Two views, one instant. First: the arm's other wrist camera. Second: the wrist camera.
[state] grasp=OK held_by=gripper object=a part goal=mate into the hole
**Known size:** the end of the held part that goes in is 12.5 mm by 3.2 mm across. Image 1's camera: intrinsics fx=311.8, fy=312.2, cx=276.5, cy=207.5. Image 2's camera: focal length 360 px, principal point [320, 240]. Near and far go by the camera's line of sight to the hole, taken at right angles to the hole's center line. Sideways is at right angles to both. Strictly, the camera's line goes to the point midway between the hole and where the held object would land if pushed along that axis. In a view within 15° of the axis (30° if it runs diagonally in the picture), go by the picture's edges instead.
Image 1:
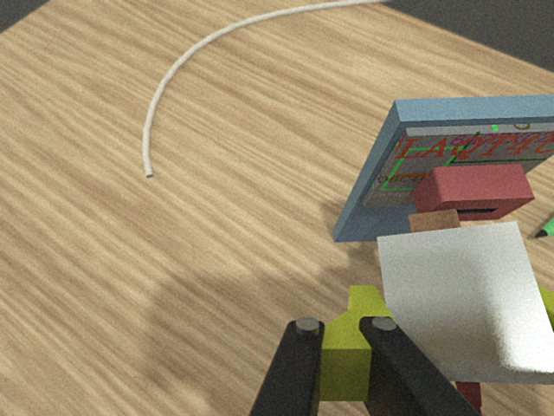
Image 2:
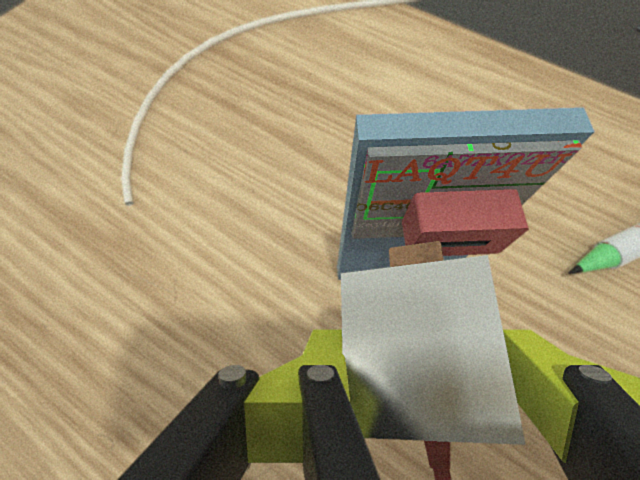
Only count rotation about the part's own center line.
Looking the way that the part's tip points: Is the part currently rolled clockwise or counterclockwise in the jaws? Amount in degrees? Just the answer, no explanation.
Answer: 22° counterclockwise
